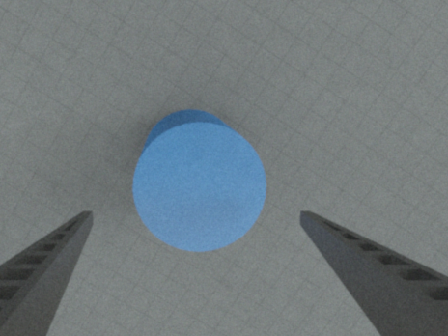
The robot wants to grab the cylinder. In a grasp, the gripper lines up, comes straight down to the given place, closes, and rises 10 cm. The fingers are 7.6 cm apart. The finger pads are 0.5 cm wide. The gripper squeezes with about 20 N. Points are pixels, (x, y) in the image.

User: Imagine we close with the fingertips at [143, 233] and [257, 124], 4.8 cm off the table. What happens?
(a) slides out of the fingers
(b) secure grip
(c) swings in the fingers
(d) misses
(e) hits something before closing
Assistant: b
